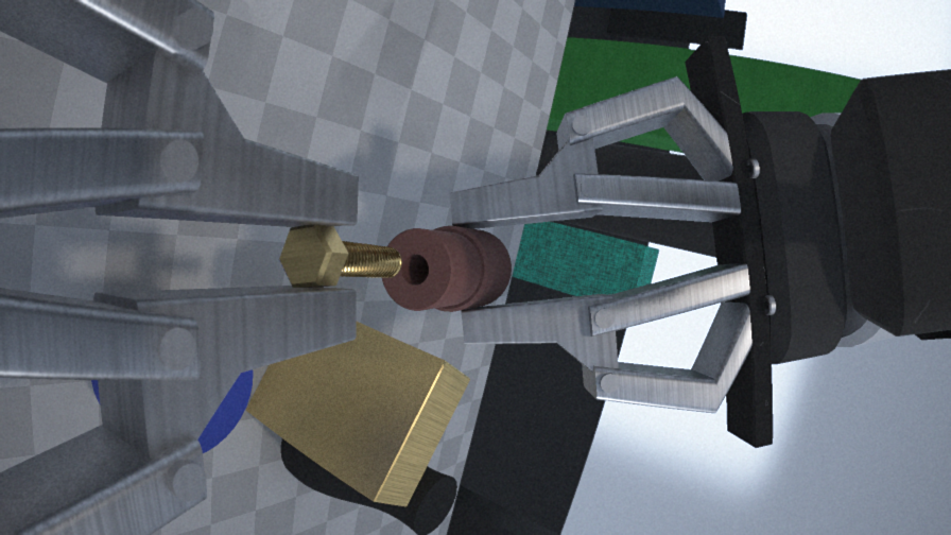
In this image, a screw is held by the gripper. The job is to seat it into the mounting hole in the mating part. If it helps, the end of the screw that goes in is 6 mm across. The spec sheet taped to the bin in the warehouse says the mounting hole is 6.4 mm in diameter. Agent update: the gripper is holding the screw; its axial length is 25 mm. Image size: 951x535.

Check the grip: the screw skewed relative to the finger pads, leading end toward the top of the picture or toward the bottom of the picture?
Down

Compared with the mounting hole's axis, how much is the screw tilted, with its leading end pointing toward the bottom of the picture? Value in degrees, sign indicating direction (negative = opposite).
2.2

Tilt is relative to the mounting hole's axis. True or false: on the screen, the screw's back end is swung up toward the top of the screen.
True

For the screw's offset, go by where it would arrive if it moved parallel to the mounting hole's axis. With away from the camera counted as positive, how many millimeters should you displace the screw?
-1 mm

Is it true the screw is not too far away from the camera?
No
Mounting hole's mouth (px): [415, 269]
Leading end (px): [389, 262]
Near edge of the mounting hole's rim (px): [428, 269]
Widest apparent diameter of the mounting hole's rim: 31 px
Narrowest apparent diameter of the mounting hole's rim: 27 px
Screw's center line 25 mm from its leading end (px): [303, 255]
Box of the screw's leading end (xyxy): [376, 247, 402, 277]
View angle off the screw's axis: 31.5 deg
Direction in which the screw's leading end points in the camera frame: [0.38, 0.03, 0.92]
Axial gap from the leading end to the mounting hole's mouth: 9 mm
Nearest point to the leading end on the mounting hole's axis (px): [392, 270]
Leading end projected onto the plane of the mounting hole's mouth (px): [411, 262]
